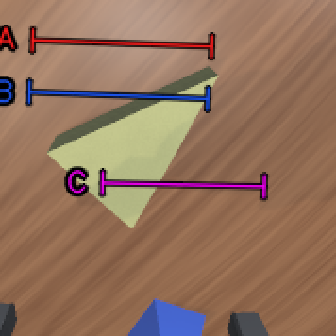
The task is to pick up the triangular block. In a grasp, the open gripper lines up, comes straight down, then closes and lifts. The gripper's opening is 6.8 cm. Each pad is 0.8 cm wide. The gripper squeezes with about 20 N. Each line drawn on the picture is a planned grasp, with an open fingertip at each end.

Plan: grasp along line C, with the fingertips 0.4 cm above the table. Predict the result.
A finger hits the triangular block on the way in.
